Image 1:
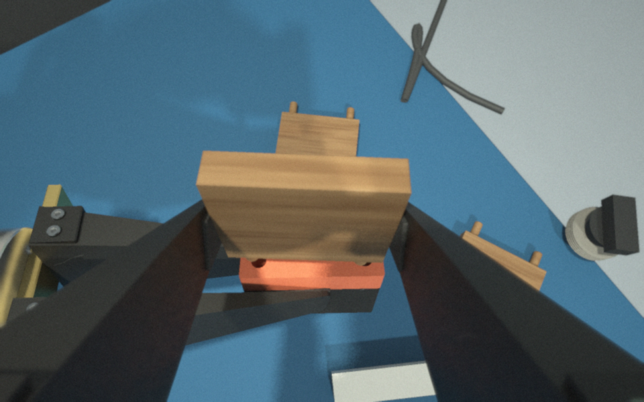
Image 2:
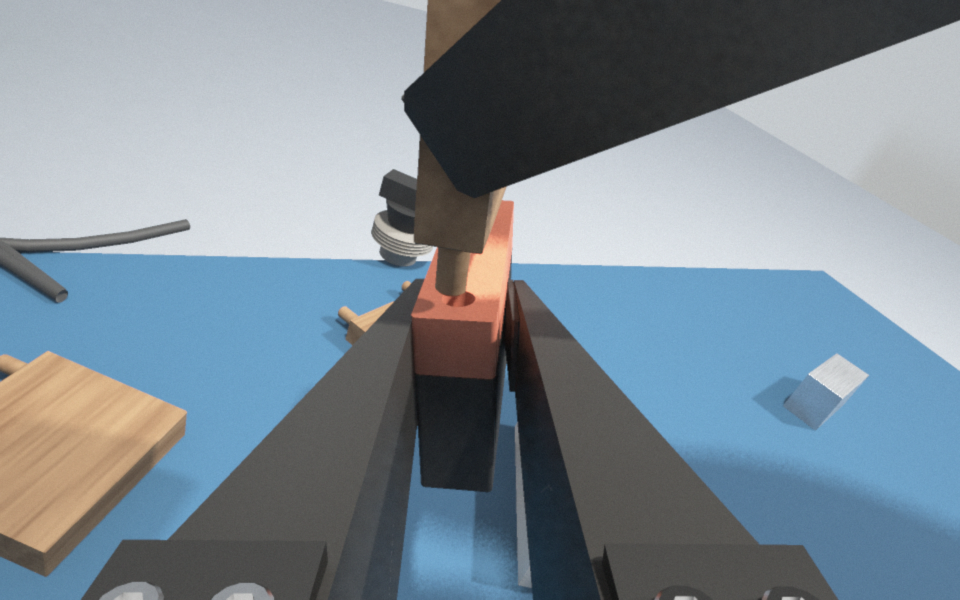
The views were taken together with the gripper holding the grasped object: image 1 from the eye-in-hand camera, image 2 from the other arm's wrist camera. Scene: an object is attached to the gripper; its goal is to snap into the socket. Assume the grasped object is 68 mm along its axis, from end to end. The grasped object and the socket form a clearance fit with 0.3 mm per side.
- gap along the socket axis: 3.0 mm
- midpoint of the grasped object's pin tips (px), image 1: [306, 257]
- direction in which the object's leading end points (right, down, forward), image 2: [-0.11, 0.86, 0.50]
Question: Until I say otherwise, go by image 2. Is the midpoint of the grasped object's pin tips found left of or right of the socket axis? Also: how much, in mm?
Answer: left, 0.2 mm
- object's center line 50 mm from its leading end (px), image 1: [305, 201]
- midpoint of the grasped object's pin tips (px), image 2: [471, 240]
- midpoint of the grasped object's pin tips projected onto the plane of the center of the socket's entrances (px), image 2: [471, 252]
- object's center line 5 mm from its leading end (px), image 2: [473, 220]
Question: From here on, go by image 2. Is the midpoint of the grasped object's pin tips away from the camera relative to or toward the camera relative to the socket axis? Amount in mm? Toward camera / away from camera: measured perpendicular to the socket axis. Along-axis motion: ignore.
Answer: toward, 2.5 mm
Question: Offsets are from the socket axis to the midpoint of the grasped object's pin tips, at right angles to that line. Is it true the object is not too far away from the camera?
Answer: Yes
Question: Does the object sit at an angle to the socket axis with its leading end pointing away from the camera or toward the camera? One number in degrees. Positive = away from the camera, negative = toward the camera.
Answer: +1
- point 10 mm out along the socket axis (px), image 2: [471, 207]
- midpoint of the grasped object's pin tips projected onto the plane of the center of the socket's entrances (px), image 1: [306, 260]
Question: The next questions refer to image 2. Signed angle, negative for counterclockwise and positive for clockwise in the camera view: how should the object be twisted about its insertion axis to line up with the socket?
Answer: -3°
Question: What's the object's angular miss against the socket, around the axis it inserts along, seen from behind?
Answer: 3 degrees clockwise
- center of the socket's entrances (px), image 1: [312, 260]
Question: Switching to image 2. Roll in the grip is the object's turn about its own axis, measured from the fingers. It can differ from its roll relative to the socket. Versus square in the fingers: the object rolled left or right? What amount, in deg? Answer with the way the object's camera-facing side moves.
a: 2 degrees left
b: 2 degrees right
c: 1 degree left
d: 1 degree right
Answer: a
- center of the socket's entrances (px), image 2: [471, 248]
